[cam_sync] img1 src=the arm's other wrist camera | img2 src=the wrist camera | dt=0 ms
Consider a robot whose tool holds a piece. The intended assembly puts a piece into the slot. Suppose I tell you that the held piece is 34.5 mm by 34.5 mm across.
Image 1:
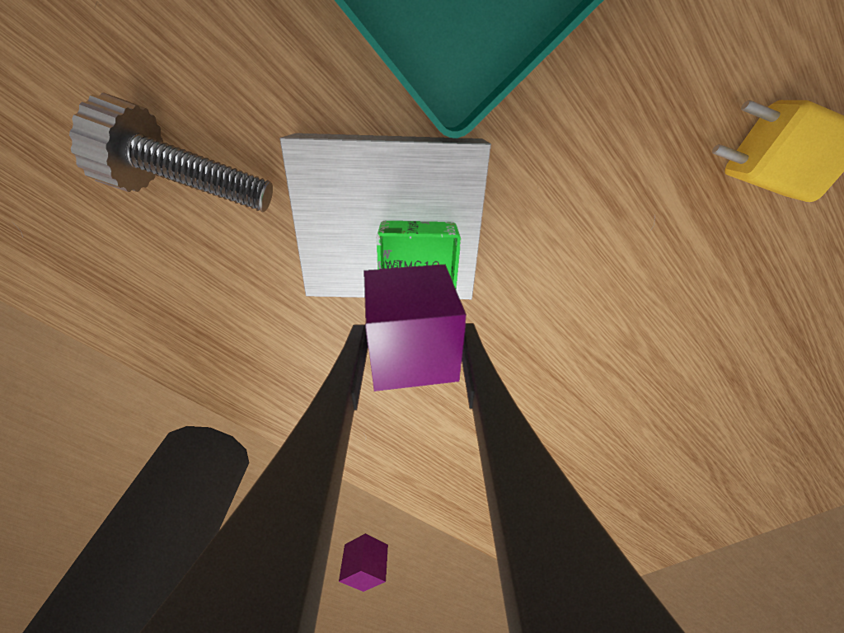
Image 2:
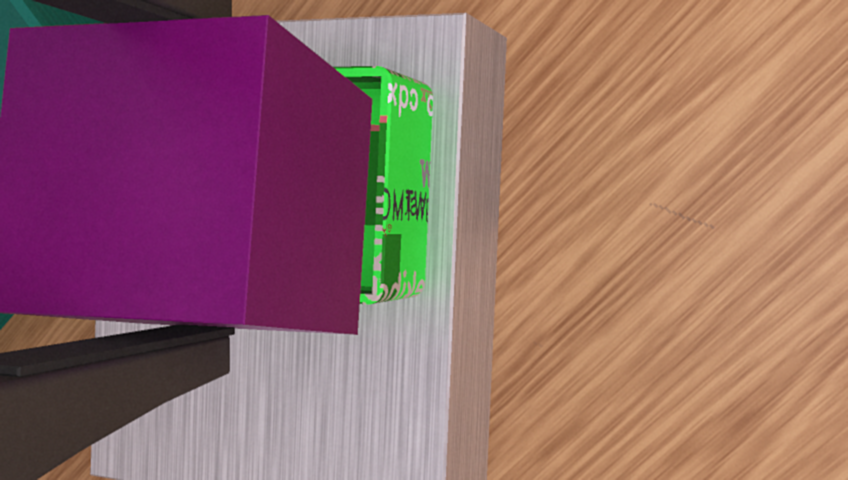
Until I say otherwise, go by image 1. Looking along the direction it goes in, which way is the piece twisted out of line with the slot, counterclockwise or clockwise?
It's twisted 2.1° counterclockwise out of line.
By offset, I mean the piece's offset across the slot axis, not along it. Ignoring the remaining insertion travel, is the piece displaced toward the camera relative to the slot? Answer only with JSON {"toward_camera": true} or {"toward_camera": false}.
{"toward_camera": false}
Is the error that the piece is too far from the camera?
Yes
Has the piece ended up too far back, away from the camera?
Yes
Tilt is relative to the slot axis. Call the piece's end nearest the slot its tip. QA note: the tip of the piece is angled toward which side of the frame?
Left
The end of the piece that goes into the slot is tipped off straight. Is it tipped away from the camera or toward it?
toward
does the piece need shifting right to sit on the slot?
yes
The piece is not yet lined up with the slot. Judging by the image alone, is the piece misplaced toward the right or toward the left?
Toward the left
